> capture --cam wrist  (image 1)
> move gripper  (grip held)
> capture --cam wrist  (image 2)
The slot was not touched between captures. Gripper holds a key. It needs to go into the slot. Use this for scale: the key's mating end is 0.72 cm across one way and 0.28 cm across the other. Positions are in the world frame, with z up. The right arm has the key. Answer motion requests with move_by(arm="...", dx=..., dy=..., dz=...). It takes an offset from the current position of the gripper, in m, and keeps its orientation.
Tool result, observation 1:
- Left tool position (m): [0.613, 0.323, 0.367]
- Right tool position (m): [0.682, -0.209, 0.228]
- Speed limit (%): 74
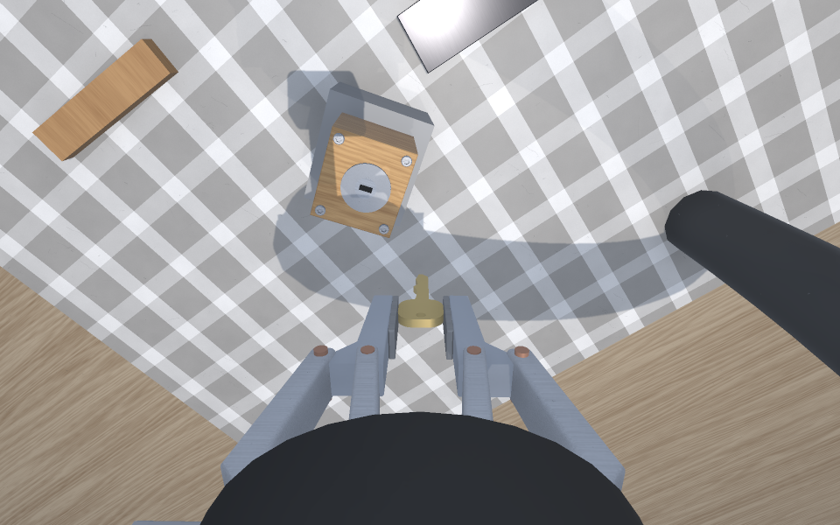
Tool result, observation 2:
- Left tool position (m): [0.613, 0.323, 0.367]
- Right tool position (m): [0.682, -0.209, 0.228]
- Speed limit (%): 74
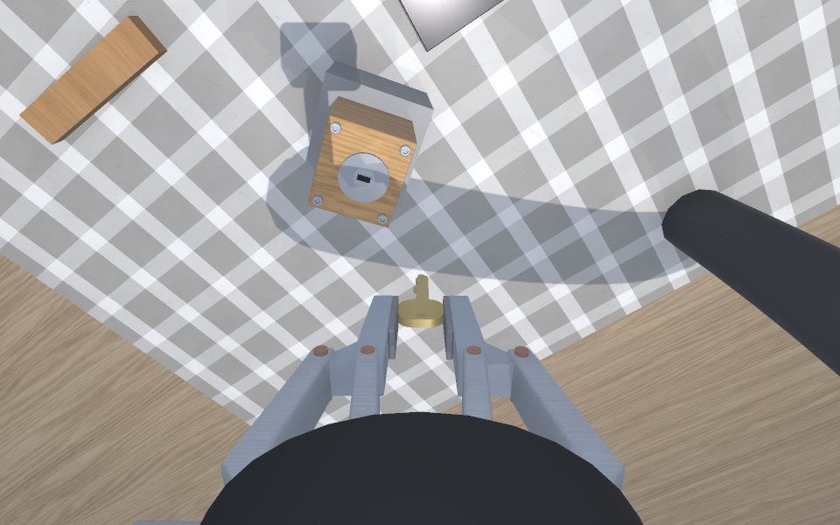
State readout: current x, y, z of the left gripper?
[0.613, 0.323, 0.367]

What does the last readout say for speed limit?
74%
